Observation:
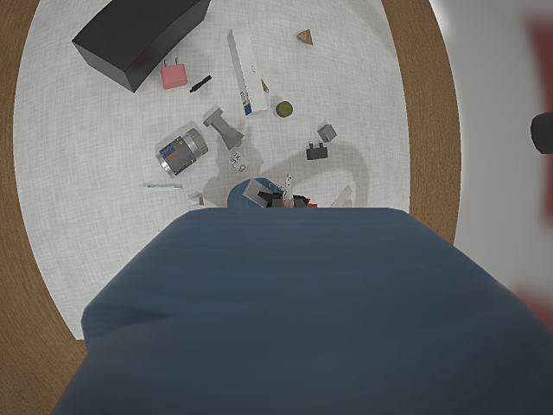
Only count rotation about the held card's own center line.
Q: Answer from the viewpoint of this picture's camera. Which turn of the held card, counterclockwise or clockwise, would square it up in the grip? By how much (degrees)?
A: 9° counterclockwise
